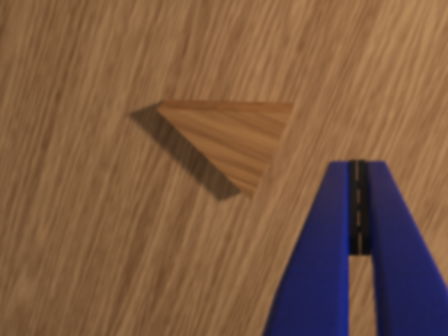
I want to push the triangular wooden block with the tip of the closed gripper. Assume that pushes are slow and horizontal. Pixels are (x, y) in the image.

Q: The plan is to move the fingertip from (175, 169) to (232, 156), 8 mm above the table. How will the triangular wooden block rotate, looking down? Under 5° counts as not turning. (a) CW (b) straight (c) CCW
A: c
